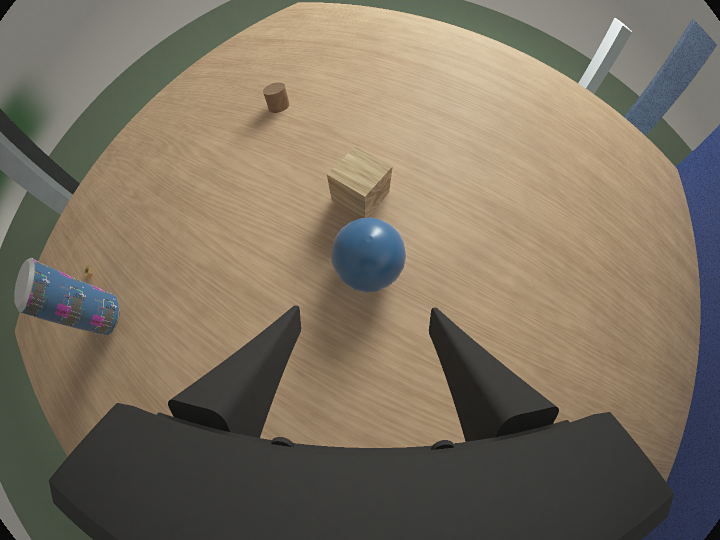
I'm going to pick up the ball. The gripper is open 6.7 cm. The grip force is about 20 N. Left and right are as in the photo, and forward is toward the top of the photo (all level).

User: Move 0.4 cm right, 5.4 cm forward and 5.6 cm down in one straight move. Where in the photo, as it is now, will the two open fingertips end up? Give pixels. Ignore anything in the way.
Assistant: (325, 259) and (413, 260)

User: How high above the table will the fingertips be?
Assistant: 3.9 cm

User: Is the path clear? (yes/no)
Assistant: yes

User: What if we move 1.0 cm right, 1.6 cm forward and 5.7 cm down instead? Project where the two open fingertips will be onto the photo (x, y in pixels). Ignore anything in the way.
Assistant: (332, 308) and (423, 309)

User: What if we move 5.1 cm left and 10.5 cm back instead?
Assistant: (216, 488) and (331, 509)

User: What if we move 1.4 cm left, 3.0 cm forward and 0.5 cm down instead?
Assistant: (281, 267) and (399, 269)

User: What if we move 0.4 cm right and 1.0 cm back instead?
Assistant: (306, 337) and (437, 338)

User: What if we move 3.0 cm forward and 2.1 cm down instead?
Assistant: (310, 274) and (419, 276)

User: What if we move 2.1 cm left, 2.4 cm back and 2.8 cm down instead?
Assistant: (276, 362) and (386, 367)

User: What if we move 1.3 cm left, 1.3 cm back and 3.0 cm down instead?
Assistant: (291, 345) and (399, 348)

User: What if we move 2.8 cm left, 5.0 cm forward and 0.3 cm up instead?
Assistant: (258, 229) and (374, 229)
